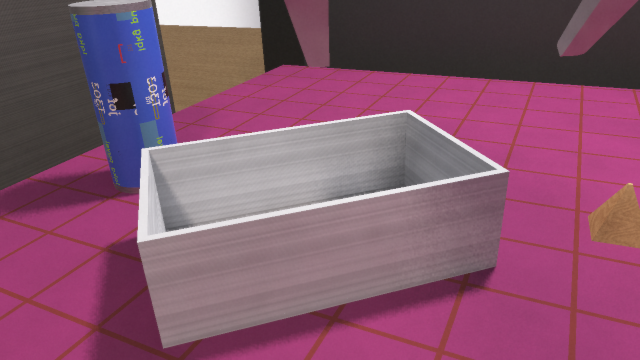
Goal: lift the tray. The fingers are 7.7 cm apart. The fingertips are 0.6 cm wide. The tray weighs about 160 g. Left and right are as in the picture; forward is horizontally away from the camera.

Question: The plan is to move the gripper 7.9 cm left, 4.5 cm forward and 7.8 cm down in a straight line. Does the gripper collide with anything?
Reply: Yes.
